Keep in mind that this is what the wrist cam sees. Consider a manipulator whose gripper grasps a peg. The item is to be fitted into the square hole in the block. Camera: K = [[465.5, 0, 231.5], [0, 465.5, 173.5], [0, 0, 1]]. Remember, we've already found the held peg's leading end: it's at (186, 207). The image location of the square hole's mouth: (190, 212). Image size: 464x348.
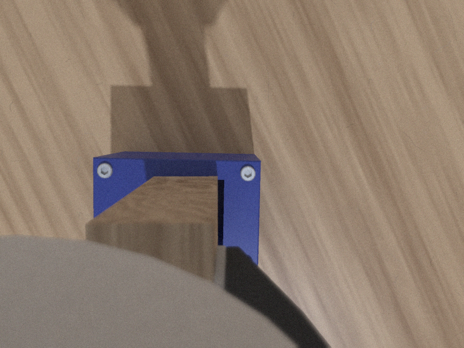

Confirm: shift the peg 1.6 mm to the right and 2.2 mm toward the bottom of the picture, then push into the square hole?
Yes. It's already straight, so go ahead.
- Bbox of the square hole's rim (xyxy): [156, 178, 224, 246]
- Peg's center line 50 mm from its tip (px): (174, 233)
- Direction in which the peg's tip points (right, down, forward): [-0.02, -0.10, 1.00]

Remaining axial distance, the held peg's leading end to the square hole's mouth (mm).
Hard to tell from nearly end-on: probably 0 to 15 mm. A side view would help.
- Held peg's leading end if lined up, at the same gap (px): (189, 212)
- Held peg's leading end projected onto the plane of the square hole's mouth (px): (186, 207)
